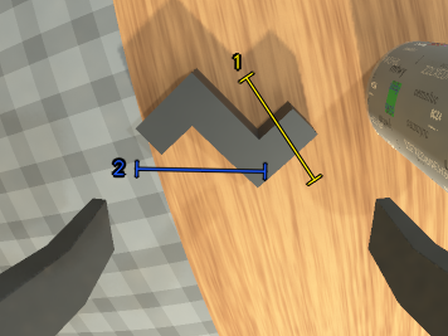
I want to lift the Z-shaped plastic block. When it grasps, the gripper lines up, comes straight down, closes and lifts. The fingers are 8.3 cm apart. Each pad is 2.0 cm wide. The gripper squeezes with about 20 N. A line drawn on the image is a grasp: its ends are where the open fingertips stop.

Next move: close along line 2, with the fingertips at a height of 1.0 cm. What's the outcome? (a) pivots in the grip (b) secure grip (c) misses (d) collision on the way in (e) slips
d
